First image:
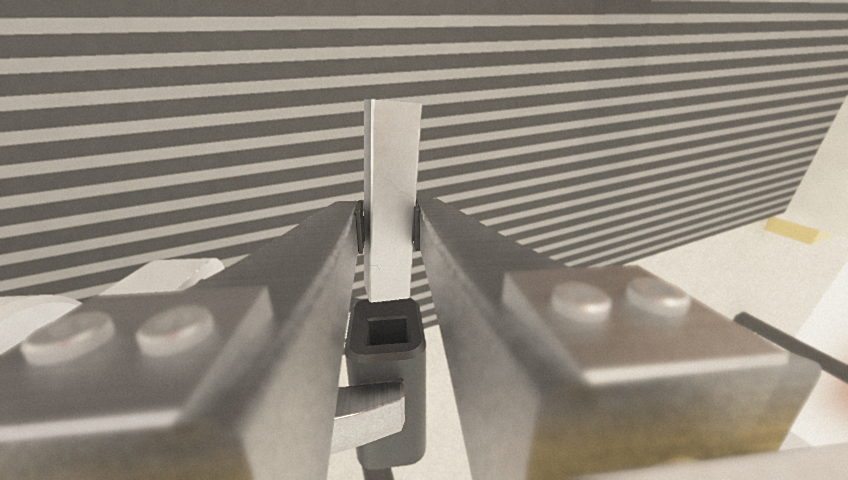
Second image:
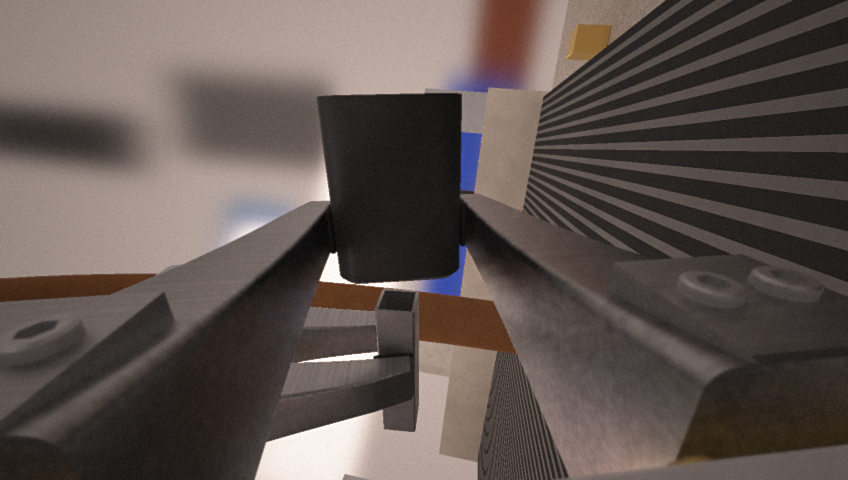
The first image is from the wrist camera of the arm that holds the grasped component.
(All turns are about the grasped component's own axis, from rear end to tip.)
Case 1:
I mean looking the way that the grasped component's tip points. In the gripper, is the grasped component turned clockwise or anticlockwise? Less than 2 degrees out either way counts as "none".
Anticlockwise

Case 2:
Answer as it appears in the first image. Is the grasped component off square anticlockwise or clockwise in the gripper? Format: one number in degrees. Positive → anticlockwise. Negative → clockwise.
11

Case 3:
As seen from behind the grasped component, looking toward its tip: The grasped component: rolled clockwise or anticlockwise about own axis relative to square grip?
Anticlockwise

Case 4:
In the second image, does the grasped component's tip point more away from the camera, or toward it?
Toward
